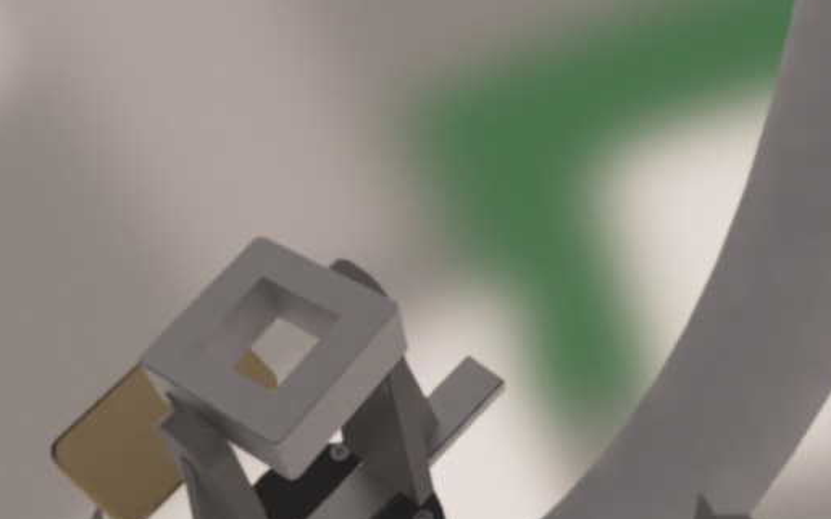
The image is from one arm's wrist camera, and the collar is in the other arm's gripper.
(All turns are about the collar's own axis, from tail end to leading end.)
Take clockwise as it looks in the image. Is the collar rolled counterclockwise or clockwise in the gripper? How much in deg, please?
Counterclockwise, 6 degrees
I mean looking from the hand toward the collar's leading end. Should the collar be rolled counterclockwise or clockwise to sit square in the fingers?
Counterclockwise
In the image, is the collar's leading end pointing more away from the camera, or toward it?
Toward
